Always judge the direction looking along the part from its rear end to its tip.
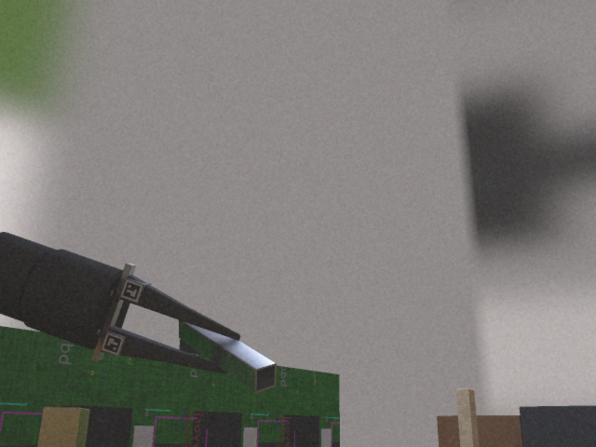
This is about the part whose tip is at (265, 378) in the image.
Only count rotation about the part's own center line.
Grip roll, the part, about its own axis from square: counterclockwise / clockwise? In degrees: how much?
clockwise, 22 degrees
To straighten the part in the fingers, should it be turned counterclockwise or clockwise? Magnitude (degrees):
counterclockwise, 22 degrees
